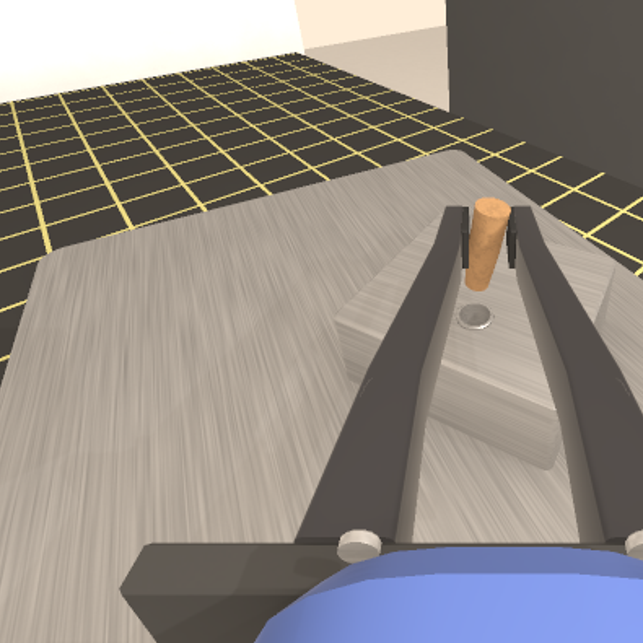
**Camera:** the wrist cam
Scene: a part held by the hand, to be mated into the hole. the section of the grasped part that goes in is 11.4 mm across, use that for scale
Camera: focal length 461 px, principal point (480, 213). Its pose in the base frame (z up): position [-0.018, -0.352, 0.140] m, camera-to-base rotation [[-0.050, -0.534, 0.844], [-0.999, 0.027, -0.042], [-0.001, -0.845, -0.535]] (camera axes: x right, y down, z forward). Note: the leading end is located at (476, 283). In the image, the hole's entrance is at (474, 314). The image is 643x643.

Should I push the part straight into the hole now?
No. Swing the part's top 9° left, pivoting on its leading end. Move the part 0.8 mm left and 3.4 mm towards the camera. Then guide it straight in.
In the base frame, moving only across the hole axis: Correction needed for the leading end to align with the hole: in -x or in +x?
-x
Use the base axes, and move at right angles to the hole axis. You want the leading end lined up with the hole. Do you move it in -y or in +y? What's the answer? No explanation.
+y
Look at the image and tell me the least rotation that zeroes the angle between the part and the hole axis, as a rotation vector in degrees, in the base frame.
[-9, 1, 0]
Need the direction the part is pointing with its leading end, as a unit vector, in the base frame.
[0.02, 0.16, -0.99]
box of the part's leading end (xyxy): [464, 275, 488, 291]
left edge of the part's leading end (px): (464, 281)
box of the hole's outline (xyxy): [459, 303, 490, 325]
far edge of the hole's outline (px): (474, 303)
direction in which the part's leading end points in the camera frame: [-0.16, 0.83, 0.53]
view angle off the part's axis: 49°
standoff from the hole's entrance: 12.4 mm
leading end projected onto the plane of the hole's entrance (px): (476, 307)
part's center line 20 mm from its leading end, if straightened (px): (476, 238)
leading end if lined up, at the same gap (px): (474, 289)
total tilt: 10°
